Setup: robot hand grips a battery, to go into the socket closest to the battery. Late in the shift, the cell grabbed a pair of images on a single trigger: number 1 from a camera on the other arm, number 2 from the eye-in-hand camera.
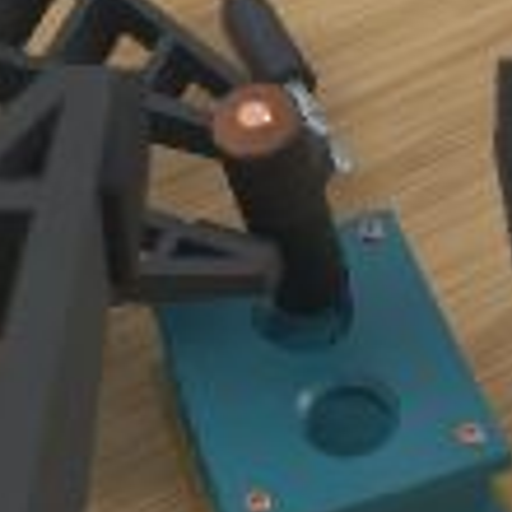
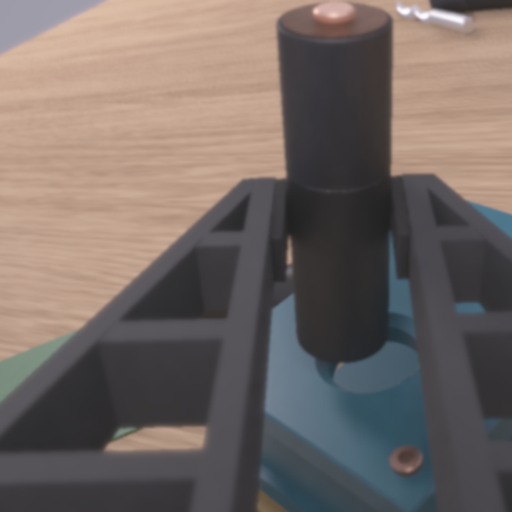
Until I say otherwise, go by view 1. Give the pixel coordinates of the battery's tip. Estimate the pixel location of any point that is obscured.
(309, 282)

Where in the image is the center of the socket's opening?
(302, 313)

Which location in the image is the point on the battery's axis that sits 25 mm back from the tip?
(284, 206)

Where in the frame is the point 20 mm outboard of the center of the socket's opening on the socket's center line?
(292, 237)

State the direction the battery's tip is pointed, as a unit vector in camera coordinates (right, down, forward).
[0.16, 0.56, 0.81]

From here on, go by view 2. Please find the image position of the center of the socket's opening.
(371, 350)

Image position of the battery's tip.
(342, 333)

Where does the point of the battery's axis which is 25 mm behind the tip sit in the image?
(339, 194)

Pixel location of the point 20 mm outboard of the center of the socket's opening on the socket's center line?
(344, 248)

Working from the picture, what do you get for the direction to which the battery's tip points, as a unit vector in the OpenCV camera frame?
[0.02, 0.85, 0.53]

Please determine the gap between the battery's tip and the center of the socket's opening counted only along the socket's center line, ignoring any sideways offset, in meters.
0.0044

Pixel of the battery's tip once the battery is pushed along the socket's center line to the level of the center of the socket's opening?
(348, 354)

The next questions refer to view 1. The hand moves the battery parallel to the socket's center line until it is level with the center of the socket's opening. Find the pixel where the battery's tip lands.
(311, 298)

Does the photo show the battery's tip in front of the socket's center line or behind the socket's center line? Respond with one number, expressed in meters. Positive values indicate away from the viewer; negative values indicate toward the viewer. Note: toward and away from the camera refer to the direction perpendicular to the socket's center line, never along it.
0.0032

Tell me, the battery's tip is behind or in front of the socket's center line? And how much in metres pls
0.0032 m behind

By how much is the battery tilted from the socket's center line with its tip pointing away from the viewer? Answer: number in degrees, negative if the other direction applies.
10

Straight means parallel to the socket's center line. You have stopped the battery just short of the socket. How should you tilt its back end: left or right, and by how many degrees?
Right, 6°

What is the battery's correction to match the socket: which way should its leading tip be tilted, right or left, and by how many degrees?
Left, 6 degrees
